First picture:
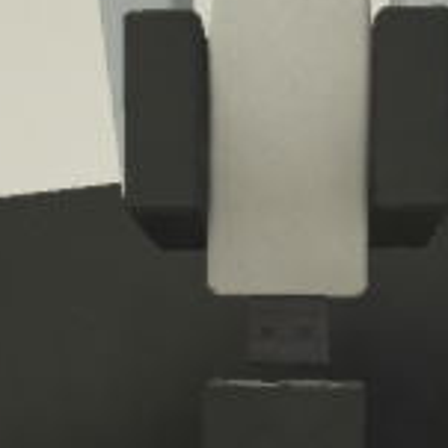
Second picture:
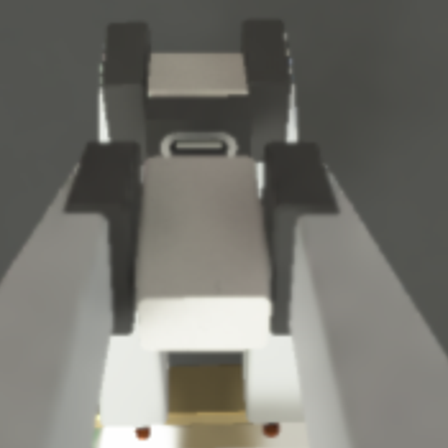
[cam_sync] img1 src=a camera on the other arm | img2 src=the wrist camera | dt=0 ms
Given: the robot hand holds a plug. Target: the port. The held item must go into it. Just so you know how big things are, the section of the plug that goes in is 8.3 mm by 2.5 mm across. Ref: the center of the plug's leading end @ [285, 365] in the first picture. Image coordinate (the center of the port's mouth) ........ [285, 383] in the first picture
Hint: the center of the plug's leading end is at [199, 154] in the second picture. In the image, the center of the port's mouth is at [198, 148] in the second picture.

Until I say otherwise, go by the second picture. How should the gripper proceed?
It's lined up and straight, so push it straight in.
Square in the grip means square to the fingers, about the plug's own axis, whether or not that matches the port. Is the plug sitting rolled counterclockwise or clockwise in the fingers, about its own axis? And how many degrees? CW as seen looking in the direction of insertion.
0.0°
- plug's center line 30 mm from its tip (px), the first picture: [291, 48]
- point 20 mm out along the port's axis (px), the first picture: [289, 177]
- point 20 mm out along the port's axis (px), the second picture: [201, 227]
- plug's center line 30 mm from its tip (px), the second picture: [203, 289]
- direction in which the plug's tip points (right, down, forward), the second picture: [-0.03, -0.54, 0.84]
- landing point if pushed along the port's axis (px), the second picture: [198, 148]
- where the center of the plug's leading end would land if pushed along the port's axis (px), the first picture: [285, 383]
